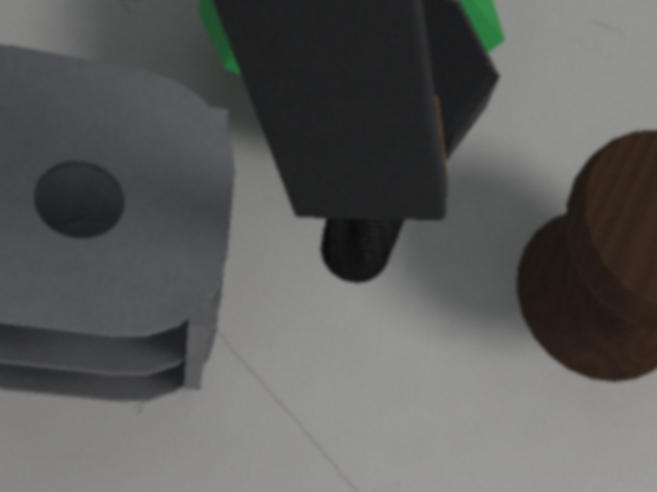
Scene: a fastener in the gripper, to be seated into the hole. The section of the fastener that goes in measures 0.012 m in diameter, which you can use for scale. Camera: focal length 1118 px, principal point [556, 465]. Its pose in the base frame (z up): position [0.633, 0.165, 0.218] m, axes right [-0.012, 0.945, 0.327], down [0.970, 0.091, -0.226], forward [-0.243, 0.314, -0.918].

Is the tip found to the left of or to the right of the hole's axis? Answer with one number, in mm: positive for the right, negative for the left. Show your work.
Tip at [354, 252], hole at [79, 199]
Gap along the axis ≈ 0.5 mm
Pushed straight in, it lands at [354, 253]
Its miss has a component of 279.1 px to the right
Scale that way ≈ 6.36 px/mm
Offset = 279.1 / 6.36 = 43.9 mm
Answer: +43.9
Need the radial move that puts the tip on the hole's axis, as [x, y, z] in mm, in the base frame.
[-2.1, -43.9, 0.0]
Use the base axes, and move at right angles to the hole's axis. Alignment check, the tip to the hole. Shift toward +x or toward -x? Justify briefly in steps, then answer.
Move to the right ≈ -43.9 mm, along [0.03, 1.00, 0.00]
Move away from the viewer ≈ 1.0 mm, along [-1.00, 0.03, 0.00]
x: -43.9 × 0.03 + 1.0 × -1.0 = -2.3 mm
Answer: -x
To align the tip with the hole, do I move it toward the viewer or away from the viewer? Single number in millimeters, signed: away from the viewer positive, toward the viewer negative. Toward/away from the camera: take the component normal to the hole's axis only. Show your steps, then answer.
Tip at [354, 252], hole at [79, 199]
Gap along the axis ≈ 0.5 mm
Pushed straight in, it lands at [354, 253]
Its miss has a component of 5.7 px toward the viewer
Scale that way ≈ 5.55 px/mm
Offset = 5.7 / 5.55 = 1.0 mm
Answer: +1.0
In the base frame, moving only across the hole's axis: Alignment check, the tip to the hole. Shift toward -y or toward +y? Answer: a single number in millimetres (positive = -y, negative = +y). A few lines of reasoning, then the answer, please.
Move to the right ≈ -43.9 mm, along [0.03, 1.00, 0.00]
Move away from the viewer ≈ 1.0 mm, along [-1.00, 0.03, 0.00]
y: -43.9 × 1.0 + 1.0 × 0.03 = -43.9 mm
Answer: +43.9
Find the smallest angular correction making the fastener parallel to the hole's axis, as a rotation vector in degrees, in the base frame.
[-3, -2, 0]
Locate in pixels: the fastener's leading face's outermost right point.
[388, 257]
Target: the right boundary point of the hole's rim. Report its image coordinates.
[124, 207]
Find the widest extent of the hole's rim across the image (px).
92
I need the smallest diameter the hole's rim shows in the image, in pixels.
76
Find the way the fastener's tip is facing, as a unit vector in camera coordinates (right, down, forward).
[-0.28, 0.19, 0.94]
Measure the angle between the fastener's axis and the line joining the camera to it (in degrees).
23
